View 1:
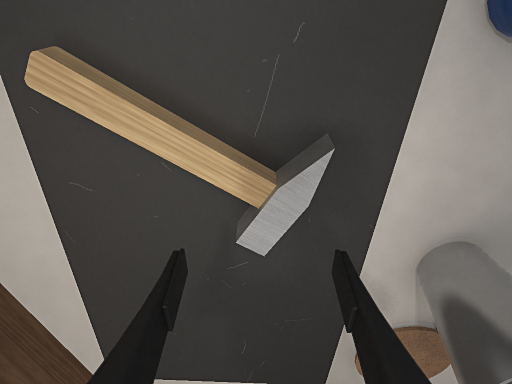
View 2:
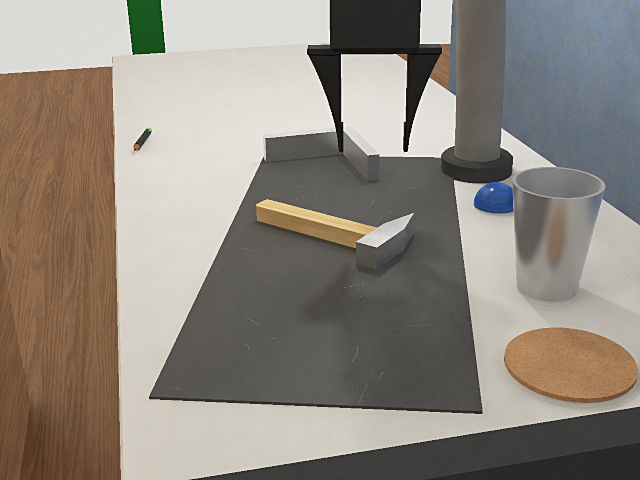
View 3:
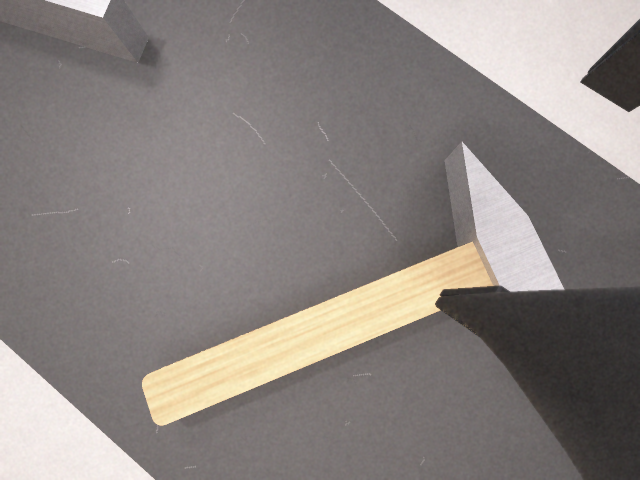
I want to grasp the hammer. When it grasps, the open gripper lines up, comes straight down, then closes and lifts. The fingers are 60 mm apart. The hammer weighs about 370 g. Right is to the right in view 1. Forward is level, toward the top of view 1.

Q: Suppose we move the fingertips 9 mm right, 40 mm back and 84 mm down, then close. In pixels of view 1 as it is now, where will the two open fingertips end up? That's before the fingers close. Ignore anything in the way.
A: [229, 216] and [314, 217]

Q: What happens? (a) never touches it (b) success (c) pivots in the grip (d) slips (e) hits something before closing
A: b

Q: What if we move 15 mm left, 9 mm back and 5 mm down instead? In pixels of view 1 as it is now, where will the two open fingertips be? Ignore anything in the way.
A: [157, 267] and [294, 268]

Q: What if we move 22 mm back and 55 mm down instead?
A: [209, 221] and [310, 221]

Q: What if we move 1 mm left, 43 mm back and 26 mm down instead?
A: [203, 282] and [312, 283]
